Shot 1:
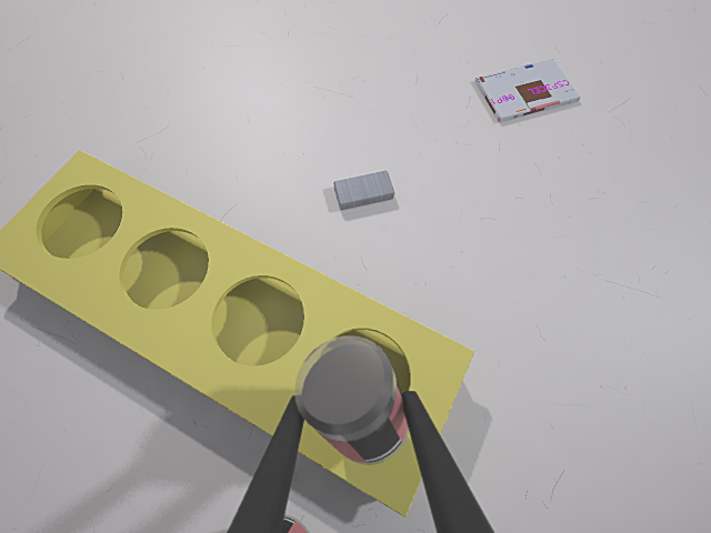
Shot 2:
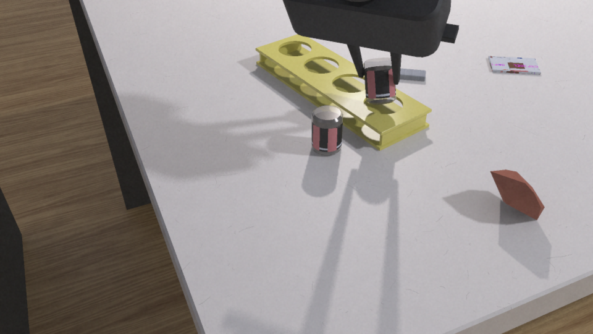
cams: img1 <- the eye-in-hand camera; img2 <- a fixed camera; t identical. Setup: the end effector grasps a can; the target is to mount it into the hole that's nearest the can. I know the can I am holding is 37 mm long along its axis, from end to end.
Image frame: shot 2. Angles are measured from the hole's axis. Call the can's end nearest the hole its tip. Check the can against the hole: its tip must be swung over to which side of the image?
Left
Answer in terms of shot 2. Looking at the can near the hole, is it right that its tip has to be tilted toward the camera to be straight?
No
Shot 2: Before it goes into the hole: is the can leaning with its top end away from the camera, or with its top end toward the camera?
away
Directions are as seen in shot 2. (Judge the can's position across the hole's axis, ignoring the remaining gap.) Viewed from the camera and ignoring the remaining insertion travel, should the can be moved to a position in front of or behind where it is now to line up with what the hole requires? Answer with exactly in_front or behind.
behind
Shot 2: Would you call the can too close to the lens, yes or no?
Yes
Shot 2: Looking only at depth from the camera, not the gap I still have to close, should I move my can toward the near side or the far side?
Toward the far side.
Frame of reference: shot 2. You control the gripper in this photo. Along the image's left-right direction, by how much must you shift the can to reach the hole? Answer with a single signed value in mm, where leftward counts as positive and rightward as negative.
-2 mm
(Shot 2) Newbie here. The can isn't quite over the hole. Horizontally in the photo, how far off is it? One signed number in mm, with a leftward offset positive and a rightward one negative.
+2 mm
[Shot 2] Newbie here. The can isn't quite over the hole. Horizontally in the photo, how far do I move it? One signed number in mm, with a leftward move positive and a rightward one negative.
-2 mm
